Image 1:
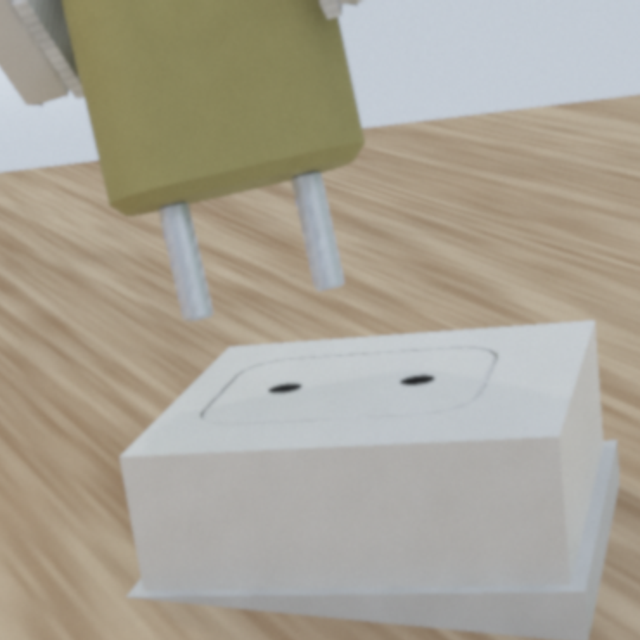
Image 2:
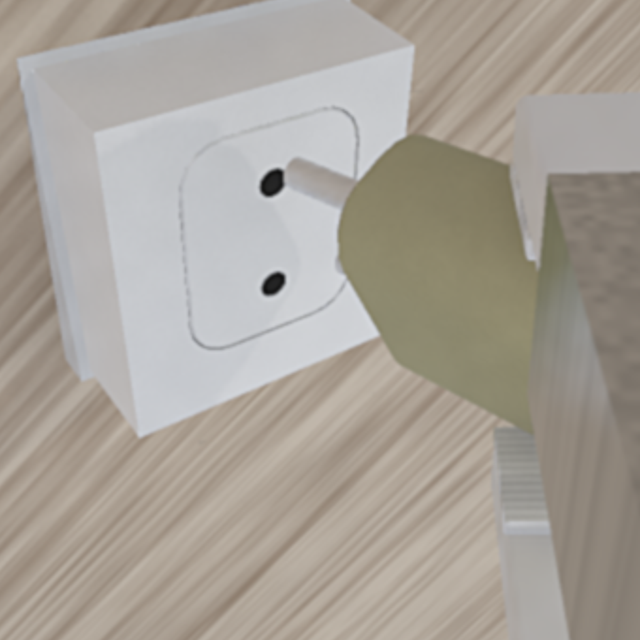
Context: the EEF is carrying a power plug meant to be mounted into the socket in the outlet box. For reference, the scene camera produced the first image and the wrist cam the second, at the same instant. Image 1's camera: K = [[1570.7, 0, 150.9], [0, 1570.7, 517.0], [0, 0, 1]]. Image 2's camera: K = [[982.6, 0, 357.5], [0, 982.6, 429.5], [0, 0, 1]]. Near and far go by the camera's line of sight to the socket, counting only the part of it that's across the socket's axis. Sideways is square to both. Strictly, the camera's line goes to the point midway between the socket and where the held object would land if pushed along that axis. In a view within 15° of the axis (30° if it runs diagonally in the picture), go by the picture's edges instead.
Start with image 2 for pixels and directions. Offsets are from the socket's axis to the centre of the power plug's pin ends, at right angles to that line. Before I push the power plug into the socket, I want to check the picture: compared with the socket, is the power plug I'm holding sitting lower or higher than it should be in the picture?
higher
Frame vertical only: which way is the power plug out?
Toward the top
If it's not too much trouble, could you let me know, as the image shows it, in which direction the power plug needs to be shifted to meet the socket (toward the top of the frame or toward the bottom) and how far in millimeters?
Toward the bottom of the frame, 6.6 mm
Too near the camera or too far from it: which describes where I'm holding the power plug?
Too near the camera.
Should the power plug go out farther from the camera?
Yes
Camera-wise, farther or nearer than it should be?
Nearer
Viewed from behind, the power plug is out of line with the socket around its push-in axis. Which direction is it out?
Counterclockwise
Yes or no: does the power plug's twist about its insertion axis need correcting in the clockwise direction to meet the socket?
Yes
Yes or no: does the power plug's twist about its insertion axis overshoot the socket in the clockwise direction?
No
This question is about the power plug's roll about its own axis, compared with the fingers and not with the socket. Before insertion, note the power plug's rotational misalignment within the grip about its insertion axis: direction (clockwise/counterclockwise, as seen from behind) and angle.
Counterclockwise, 27°
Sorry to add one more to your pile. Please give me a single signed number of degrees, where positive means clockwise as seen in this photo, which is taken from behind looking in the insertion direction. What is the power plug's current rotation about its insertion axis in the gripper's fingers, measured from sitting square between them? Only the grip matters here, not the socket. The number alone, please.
-27
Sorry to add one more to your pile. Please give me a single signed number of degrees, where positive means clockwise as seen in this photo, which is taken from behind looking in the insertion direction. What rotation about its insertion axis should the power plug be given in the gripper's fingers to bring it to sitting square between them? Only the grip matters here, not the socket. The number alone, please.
27
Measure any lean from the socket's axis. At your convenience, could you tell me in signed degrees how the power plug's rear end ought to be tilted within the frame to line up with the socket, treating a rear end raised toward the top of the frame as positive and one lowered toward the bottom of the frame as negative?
-14°
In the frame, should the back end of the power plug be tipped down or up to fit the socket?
down
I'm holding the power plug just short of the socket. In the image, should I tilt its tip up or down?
Up
